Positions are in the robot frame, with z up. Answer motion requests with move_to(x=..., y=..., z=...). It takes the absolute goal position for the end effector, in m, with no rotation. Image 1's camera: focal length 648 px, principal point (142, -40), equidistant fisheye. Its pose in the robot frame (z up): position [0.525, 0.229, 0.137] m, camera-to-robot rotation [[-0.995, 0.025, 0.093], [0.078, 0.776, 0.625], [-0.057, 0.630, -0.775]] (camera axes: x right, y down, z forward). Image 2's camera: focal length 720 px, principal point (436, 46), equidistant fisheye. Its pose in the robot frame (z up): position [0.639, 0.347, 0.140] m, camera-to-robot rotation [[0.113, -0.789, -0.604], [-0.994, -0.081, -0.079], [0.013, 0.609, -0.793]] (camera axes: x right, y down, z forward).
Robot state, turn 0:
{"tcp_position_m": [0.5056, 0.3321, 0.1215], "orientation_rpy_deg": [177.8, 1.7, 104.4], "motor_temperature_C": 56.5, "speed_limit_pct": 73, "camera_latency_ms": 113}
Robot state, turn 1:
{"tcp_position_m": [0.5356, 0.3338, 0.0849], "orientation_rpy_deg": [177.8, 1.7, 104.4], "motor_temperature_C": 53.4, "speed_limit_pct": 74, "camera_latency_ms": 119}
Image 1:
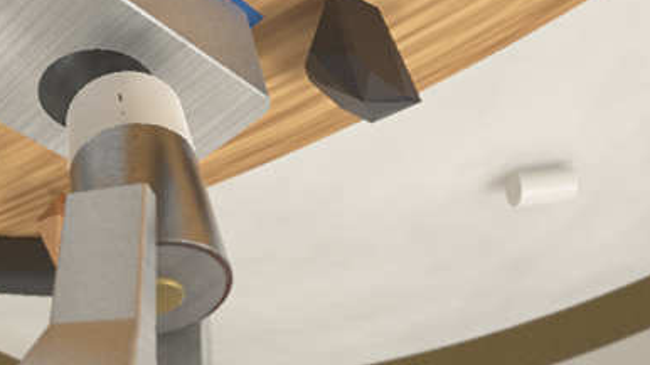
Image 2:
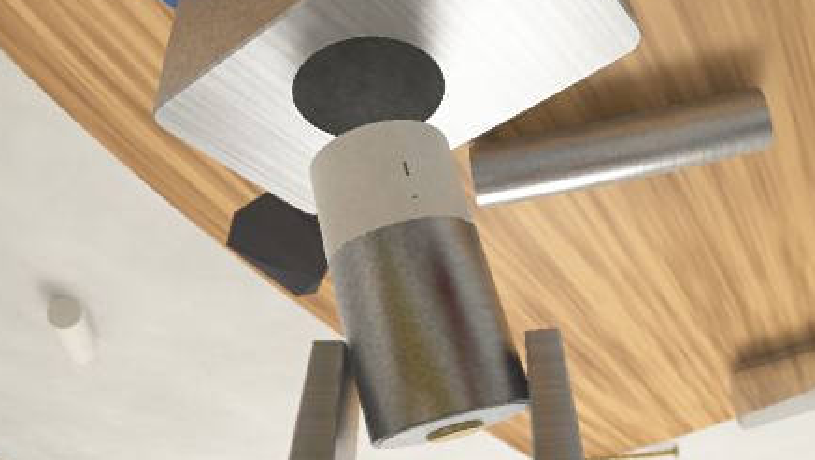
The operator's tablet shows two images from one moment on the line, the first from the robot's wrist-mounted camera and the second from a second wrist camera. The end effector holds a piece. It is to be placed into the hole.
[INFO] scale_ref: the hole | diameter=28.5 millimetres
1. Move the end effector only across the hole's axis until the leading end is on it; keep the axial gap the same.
move_to(x=0.5420, y=0.3355, z=0.0858)
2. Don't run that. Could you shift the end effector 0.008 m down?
move_to(x=0.5356, y=0.3338, z=0.0769)
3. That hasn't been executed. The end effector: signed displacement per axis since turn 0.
[0.0300, 0.0017, -0.0366]
